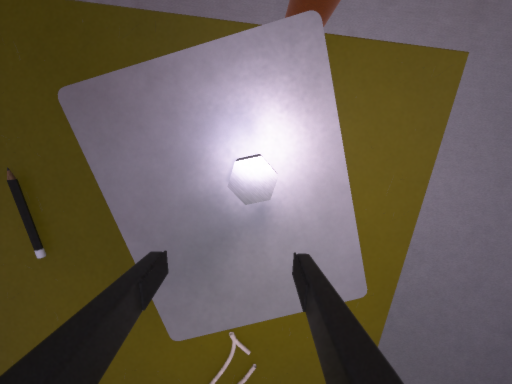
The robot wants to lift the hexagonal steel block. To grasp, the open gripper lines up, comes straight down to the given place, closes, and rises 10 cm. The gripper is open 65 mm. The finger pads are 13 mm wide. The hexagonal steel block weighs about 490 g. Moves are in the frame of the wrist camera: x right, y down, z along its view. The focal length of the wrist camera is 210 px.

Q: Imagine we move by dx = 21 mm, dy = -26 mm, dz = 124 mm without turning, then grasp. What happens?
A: It slips out as the fingers close.

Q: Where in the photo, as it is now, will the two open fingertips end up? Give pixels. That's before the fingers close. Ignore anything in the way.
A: [233, 200] and [291, 202]

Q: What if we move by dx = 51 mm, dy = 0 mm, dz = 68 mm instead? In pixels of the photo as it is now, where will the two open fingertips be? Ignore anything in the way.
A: [261, 234] and [338, 236]

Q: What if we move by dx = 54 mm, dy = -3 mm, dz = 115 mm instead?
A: [264, 222] and [324, 223]

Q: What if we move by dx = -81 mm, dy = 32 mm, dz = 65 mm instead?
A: [103, 274] and [182, 275]

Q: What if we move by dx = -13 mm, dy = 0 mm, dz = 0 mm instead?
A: [143, 261] and [268, 263]

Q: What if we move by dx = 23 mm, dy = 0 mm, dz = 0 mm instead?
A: [211, 262] and [335, 264]

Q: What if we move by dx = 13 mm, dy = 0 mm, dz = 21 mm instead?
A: [202, 250] and [307, 252]

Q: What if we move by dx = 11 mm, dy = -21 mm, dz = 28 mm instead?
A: [202, 214] and [301, 216]

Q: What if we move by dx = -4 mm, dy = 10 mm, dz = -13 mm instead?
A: [146, 293] and [288, 295]
